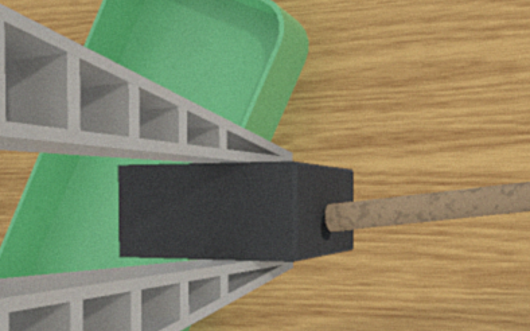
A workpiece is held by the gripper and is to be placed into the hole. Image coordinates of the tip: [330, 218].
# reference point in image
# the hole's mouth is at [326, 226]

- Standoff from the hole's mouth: 0.002 m

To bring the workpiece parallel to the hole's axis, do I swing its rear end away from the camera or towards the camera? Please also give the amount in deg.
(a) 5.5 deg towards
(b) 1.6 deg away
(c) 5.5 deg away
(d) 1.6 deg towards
d

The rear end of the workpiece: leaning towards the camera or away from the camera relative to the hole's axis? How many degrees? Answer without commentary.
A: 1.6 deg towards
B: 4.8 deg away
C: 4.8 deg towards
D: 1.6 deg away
D
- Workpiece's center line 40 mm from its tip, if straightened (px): [508, 219]
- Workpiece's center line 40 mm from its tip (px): [508, 198]
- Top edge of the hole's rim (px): [326, 212]

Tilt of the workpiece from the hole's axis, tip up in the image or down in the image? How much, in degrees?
Down, 6.1 deg

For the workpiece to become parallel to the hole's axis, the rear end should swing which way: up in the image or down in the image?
Down
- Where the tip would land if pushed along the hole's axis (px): [321, 217]

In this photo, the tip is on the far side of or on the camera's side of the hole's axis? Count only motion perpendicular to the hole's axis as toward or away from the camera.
Camera's side
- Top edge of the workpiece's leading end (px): [329, 204]
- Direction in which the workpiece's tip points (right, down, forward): [-0.96, 0.10, 0.25]
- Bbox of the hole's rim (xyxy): [320, 213, 331, 240]
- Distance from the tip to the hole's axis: 0.003 m
